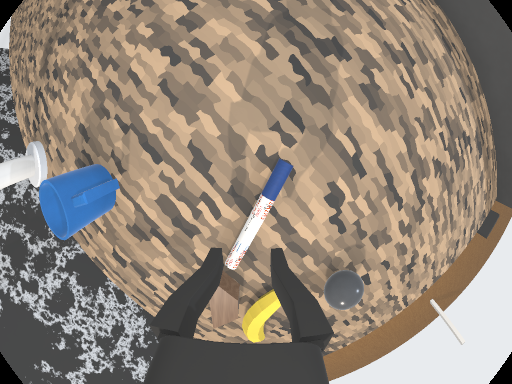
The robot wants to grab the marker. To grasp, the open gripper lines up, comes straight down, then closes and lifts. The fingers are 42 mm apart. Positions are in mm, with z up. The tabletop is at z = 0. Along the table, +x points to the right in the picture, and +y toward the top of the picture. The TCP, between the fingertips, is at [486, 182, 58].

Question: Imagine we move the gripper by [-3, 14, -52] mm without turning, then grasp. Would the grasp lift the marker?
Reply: No

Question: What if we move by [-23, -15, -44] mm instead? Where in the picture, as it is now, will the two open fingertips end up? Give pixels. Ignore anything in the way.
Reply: [210, 243] and [246, 244]

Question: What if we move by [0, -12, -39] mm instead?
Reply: [229, 244] and [267, 244]

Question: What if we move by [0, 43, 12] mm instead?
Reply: [215, 220] and [273, 220]
